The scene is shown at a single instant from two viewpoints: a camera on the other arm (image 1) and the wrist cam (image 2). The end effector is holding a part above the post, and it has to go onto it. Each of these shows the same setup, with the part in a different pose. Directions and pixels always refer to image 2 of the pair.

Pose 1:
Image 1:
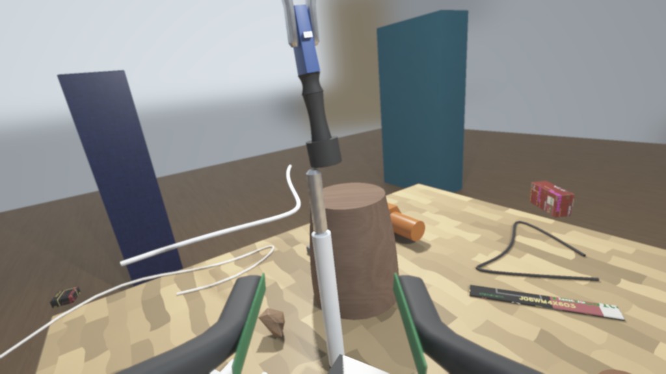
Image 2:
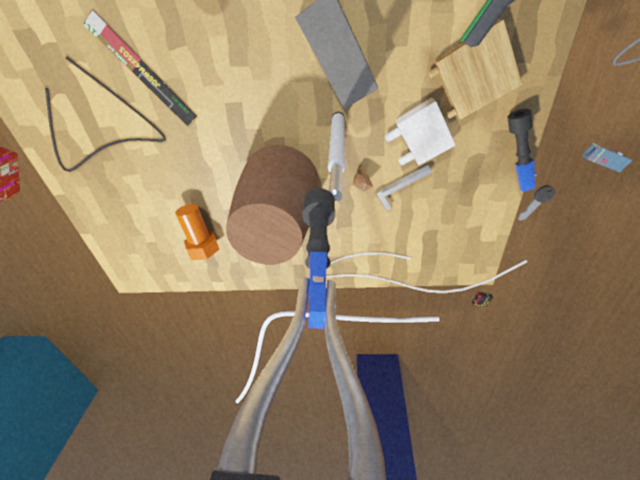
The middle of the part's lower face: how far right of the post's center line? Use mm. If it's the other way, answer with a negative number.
-9
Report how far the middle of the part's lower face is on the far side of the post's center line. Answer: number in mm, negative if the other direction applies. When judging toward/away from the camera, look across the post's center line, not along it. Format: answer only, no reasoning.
2
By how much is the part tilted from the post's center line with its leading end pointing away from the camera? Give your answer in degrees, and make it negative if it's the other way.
-5
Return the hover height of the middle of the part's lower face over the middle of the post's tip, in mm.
1 mm

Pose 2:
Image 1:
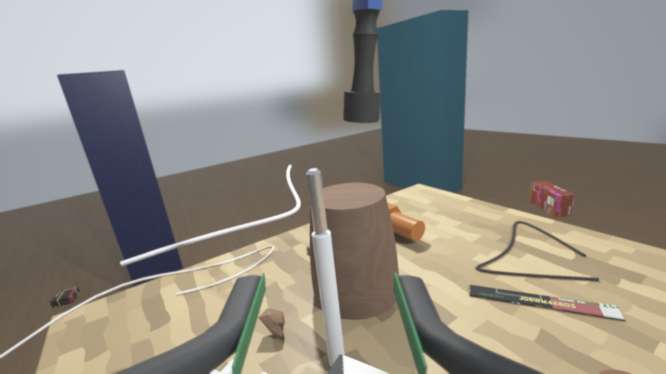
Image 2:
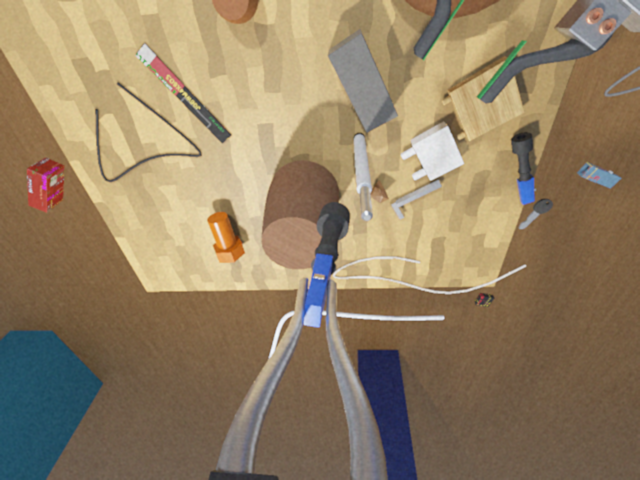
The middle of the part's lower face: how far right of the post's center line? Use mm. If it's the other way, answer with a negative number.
-20
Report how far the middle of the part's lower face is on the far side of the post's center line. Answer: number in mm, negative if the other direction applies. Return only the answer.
-20
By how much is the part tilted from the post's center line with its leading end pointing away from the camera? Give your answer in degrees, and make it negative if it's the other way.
5
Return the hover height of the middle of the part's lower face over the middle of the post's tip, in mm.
25 mm

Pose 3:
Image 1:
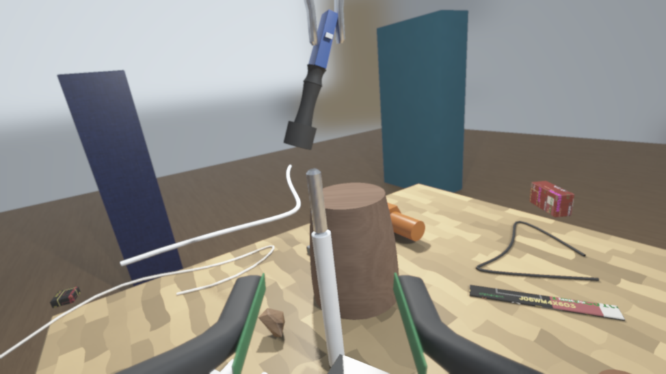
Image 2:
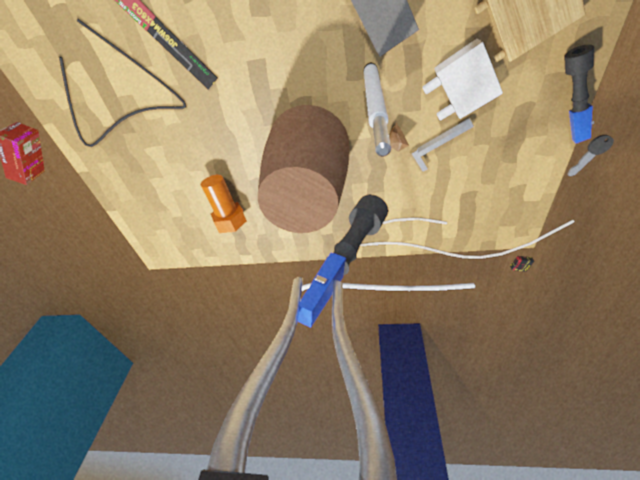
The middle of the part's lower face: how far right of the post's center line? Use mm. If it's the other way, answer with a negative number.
-9
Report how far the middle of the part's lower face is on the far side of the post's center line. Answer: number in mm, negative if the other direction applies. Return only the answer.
29
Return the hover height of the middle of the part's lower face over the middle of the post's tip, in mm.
8 mm

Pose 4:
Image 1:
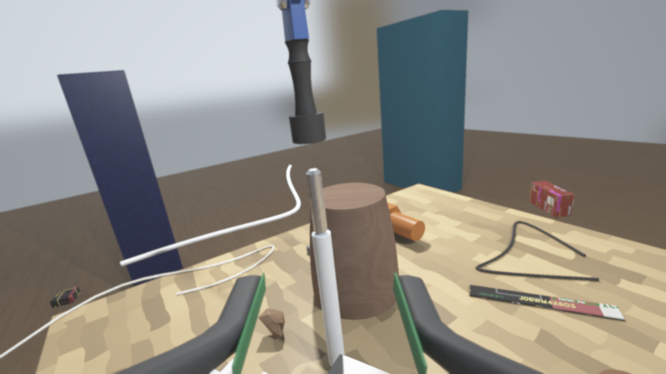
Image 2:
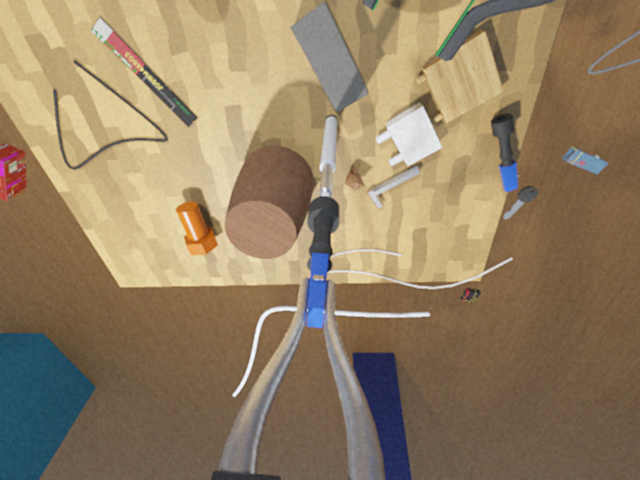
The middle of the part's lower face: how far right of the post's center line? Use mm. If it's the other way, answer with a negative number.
0
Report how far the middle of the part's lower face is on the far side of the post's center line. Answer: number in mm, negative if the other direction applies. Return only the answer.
0
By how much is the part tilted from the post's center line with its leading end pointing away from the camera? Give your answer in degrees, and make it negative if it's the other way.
0
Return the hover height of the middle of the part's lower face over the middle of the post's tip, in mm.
16 mm

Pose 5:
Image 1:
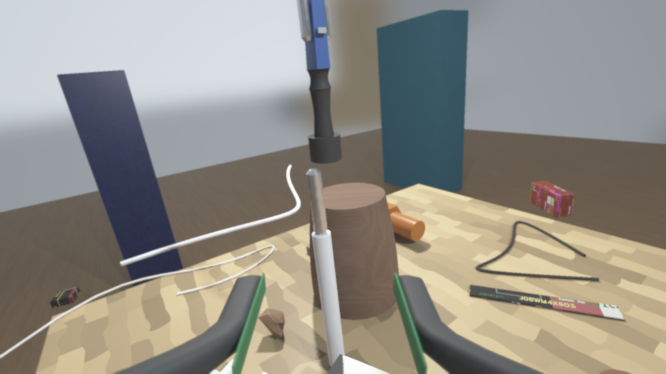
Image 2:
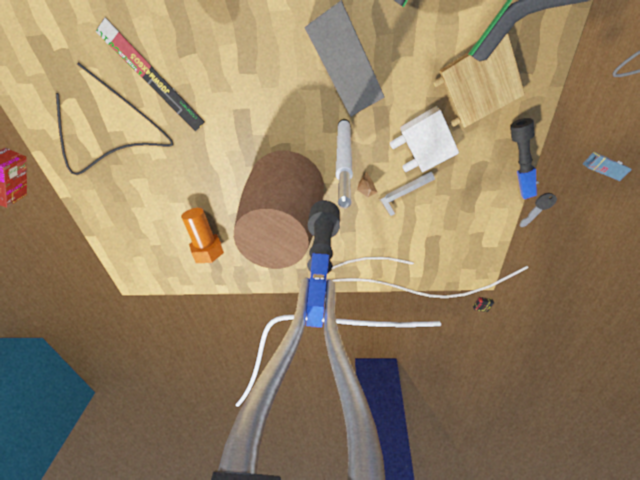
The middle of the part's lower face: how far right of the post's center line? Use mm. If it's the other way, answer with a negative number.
-11
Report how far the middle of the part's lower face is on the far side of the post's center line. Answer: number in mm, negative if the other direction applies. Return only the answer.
5
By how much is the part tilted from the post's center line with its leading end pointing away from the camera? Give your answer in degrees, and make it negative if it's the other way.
2
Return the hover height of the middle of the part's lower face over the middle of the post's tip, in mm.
3 mm

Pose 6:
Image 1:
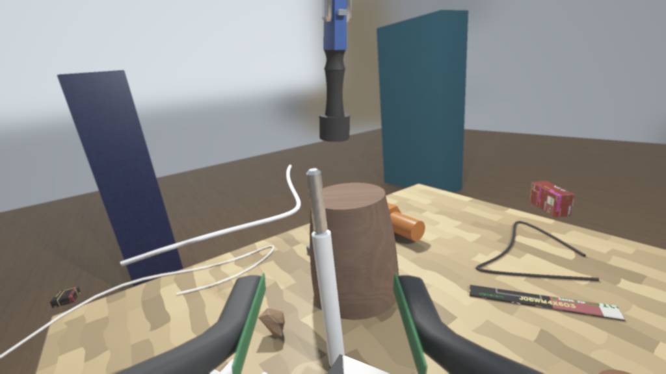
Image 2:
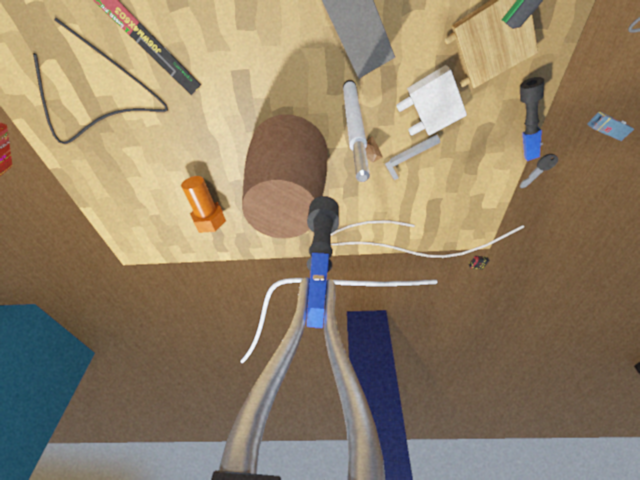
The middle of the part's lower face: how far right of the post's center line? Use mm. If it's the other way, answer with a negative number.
-24
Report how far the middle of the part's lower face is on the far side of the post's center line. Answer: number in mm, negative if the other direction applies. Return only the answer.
11
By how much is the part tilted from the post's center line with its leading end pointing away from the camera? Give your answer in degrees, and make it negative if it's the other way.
7
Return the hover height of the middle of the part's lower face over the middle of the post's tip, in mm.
12 mm
